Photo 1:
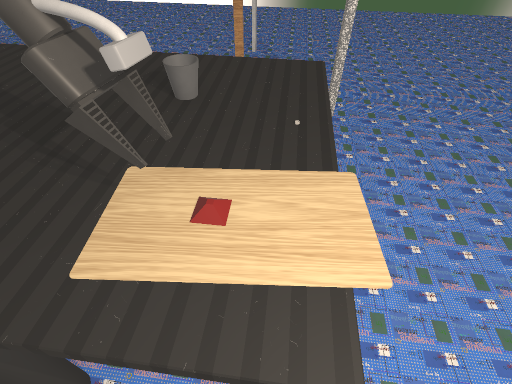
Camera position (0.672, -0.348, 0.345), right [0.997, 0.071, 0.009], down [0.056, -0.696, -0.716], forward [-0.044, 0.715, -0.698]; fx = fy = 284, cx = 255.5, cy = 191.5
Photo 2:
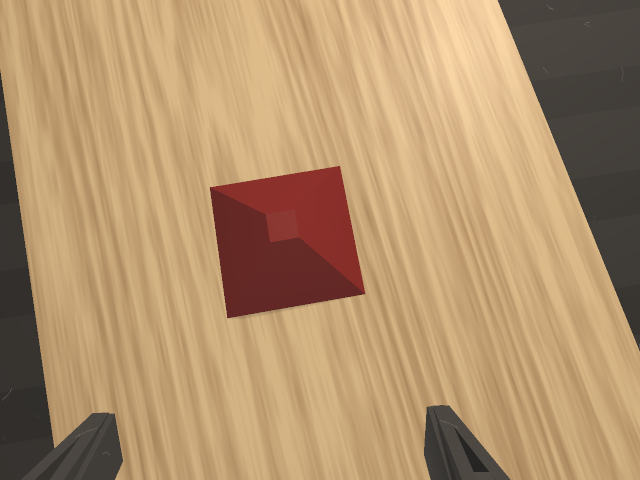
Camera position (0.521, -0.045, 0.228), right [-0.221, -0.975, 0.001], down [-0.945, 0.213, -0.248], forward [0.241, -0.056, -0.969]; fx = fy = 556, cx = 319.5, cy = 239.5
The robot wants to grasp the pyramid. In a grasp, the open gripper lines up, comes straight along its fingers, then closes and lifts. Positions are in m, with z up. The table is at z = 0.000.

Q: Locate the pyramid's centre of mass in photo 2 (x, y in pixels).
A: (284, 235)
